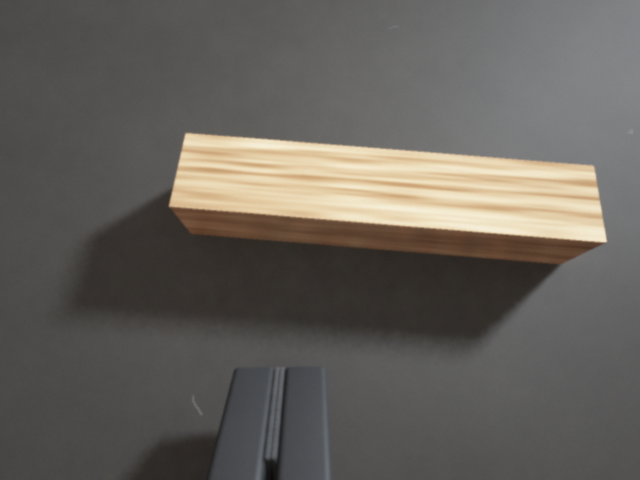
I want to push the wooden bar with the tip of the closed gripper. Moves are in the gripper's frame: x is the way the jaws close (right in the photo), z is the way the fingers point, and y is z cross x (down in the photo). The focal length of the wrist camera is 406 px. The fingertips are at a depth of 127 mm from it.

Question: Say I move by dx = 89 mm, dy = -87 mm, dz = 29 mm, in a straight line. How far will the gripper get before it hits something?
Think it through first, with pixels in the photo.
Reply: Path of the gripper's tip: (280, 384) to (573, 84)
Height above the table: 12 mm to 50 mm
Nothing is in the way.
Answer: All the way
